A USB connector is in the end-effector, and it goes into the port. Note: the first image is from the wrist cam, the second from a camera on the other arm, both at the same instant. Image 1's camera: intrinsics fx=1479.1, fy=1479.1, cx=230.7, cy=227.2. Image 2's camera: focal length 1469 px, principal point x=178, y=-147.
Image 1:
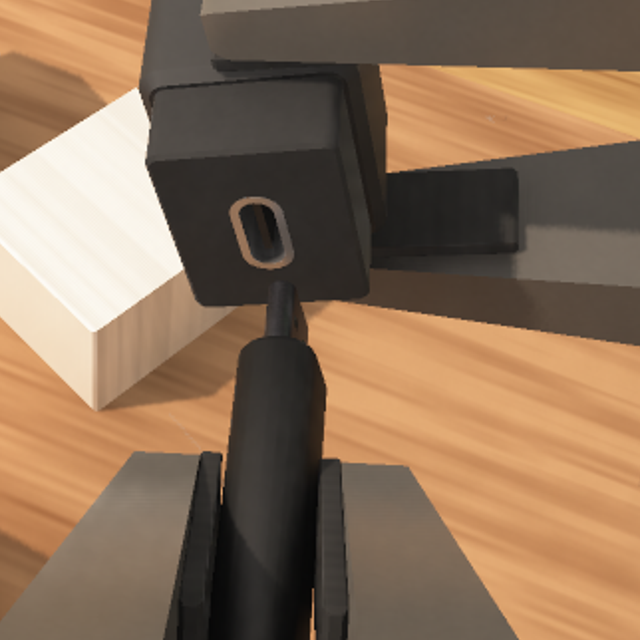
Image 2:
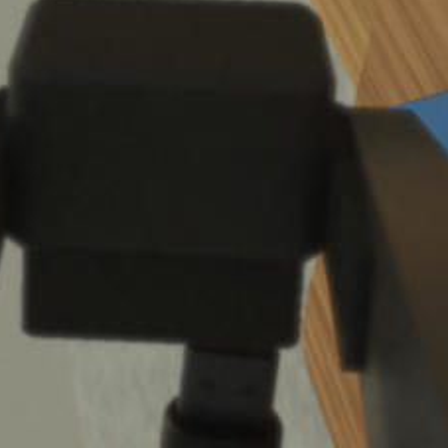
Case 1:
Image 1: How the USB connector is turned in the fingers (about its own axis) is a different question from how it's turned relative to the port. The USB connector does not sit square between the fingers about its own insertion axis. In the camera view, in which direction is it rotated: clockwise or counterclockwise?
Counterclockwise

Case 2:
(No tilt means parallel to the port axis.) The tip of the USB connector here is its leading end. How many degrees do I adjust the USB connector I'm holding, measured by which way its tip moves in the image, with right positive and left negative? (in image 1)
-2°

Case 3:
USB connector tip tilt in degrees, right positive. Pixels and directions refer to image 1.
2

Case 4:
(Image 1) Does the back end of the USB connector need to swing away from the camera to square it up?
Yes

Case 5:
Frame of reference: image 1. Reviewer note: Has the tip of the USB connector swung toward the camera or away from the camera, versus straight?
The tip has swung 3° away from the camera.

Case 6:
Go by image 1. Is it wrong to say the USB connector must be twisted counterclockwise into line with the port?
Yes

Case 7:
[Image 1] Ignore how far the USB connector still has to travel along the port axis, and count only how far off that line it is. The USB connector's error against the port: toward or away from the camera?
Away

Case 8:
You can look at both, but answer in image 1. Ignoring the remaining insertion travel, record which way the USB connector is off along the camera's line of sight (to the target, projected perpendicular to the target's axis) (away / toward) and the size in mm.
Away, 5.8 mm
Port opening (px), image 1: x=262, y=233
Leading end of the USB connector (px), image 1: x=289, y=307
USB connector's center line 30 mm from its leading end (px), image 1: x=261, y=607
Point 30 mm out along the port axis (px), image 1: x=240, y=537
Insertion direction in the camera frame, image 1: [0.07, -0.79, 0.61]
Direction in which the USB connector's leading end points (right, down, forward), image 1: [0.10, -0.75, 0.65]
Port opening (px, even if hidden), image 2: x=162, y=292
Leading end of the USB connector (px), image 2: x=232, y=345
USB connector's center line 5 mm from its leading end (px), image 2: x=226, y=396
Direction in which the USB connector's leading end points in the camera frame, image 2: [0.10, -0.97, -0.24]
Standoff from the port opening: 3.8 mm
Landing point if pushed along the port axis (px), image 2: x=235, y=305
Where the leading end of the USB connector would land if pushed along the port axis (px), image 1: x=291, y=273
